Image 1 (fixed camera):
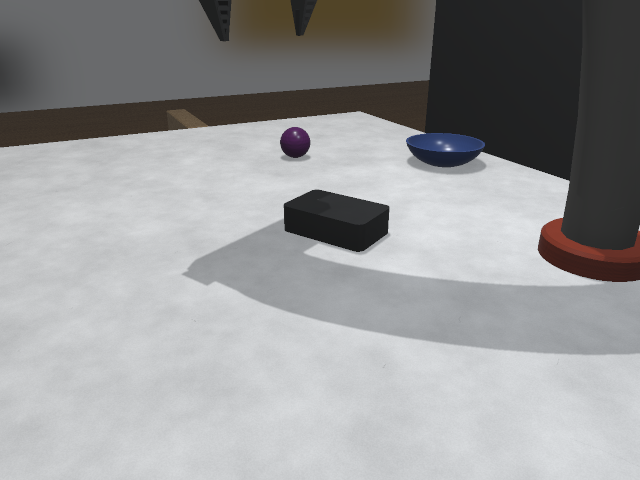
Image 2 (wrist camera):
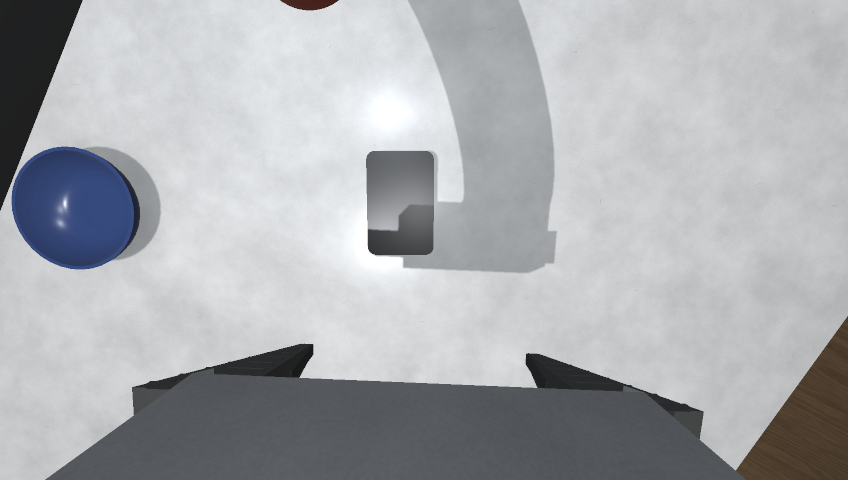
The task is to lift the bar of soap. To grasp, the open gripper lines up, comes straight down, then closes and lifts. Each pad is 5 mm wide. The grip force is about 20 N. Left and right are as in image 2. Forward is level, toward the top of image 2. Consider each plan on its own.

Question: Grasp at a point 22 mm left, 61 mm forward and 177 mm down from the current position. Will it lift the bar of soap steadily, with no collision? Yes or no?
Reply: No

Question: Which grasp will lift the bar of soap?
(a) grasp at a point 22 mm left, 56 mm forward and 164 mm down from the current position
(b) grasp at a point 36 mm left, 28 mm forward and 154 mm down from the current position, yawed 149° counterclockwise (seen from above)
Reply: (a)

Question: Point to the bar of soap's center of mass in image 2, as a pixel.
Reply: (401, 203)

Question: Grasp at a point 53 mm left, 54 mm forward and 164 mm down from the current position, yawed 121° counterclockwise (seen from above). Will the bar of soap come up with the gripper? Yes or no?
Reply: No

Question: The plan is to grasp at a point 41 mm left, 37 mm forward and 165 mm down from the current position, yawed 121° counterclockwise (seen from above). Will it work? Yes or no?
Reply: No

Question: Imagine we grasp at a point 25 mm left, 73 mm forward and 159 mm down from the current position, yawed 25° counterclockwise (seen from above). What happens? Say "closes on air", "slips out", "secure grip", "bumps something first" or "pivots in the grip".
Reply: secure grip

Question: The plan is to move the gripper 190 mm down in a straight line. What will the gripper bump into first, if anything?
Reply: The table

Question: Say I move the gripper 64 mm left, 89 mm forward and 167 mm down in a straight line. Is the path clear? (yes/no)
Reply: no

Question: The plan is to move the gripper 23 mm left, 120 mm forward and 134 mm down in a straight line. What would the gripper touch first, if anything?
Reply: Nothing

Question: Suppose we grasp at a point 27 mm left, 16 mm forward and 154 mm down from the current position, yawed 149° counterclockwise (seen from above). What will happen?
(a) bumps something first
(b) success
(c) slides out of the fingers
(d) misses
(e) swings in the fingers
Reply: c

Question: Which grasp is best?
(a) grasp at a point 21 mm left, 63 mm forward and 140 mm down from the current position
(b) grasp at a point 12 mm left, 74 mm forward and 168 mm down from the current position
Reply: (b)

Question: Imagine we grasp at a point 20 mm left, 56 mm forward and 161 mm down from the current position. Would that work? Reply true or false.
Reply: true

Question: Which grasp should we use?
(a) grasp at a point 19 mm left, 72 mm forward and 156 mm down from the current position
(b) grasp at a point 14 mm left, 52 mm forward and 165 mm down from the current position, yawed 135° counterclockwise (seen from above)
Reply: (a)

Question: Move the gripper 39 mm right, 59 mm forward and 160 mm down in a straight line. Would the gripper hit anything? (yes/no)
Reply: yes

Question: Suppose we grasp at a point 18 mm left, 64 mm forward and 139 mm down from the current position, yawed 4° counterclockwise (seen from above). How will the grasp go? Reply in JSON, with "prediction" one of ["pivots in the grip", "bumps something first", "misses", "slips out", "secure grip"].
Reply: {"prediction": "misses"}
